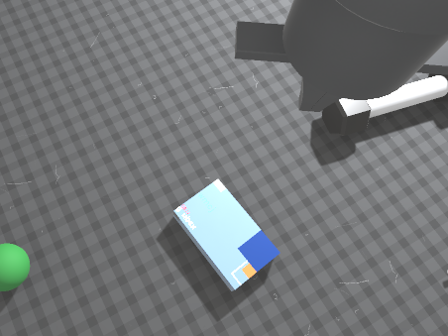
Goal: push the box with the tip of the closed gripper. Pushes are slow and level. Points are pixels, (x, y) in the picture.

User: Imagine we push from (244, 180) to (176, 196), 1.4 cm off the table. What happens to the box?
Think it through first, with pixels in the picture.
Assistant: In the picture, it goes mostly left.
The center of mass is at (224, 233).
The push's line passes above the center of mass.
Pushing left, above the center of mass, turns it counterclockwise.
Answer: It slides, and turns counterclockwise by about 35° (seen from above).
